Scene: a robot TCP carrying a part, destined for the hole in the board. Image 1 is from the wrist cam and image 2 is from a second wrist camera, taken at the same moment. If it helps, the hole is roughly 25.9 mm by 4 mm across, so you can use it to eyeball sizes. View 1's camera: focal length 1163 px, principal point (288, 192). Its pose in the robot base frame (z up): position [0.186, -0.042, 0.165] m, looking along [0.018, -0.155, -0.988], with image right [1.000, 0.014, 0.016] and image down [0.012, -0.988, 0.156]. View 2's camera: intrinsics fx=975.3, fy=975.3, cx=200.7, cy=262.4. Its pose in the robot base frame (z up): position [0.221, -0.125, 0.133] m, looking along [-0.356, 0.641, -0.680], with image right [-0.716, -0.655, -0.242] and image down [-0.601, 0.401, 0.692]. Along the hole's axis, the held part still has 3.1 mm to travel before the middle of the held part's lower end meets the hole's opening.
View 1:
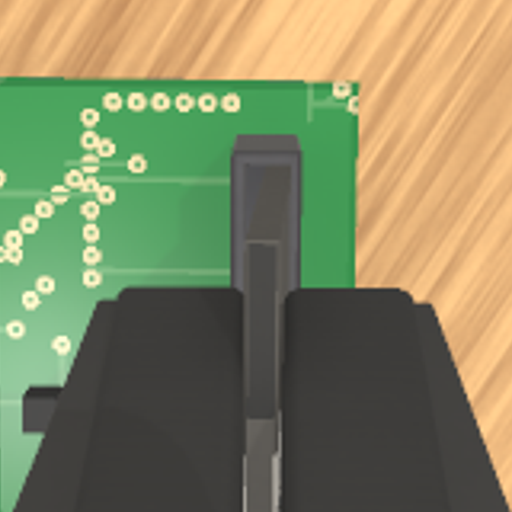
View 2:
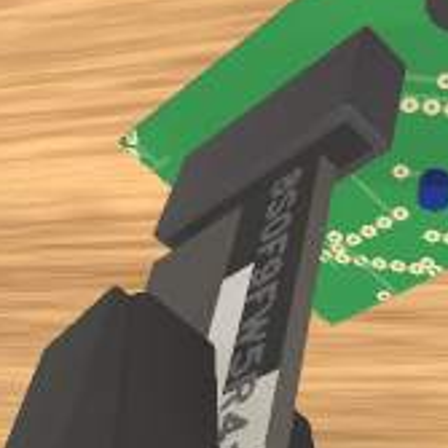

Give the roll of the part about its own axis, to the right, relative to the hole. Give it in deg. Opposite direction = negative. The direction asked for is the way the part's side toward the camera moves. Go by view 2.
0
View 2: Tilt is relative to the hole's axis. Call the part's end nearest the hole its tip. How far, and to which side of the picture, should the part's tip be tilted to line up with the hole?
2° to the right
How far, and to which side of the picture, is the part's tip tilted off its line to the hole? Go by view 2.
2° to the left
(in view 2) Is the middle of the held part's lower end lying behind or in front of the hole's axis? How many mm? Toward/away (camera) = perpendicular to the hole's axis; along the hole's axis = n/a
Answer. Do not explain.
1 mm behind
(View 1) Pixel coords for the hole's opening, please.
(265, 303)
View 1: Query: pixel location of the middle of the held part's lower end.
(277, 297)
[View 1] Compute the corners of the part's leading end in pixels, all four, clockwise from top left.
(266, 164), (290, 164), (287, 425), (263, 425)
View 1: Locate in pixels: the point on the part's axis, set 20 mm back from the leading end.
(268, 368)
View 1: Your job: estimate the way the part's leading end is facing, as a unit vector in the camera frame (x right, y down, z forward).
[0.02, -0.17, 0.99]
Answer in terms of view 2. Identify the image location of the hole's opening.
(262, 197)
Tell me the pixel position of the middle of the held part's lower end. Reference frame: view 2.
(238, 217)
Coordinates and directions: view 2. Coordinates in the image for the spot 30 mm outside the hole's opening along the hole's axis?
(186, 442)
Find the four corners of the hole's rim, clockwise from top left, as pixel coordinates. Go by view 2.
(165, 239), (345, 120), (374, 148), (192, 261)
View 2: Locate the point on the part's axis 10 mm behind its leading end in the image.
(219, 291)
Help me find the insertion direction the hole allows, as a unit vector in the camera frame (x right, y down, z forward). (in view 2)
[0.24, -0.69, 0.68]
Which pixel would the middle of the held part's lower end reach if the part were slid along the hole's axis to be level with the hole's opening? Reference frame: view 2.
(245, 196)
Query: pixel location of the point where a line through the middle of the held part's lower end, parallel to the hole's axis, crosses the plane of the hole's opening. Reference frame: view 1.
(276, 289)
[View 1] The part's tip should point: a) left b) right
a
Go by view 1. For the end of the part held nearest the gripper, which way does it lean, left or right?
left
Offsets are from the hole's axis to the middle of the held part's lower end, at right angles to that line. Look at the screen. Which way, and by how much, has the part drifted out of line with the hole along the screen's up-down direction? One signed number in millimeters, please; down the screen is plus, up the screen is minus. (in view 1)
-1 mm
